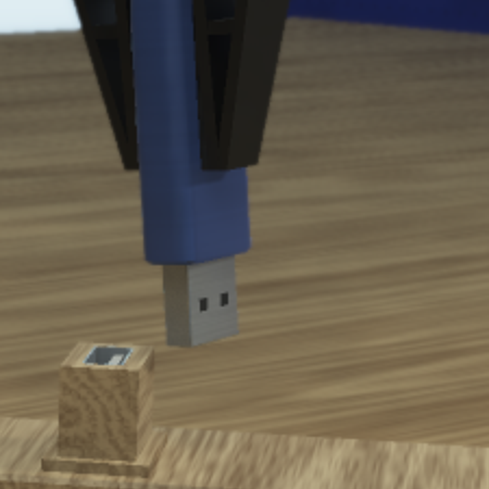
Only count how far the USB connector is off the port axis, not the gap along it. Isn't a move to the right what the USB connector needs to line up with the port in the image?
No
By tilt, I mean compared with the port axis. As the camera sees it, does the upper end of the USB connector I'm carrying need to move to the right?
Yes
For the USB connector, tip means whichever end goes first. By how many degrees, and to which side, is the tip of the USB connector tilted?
5.2° to the right
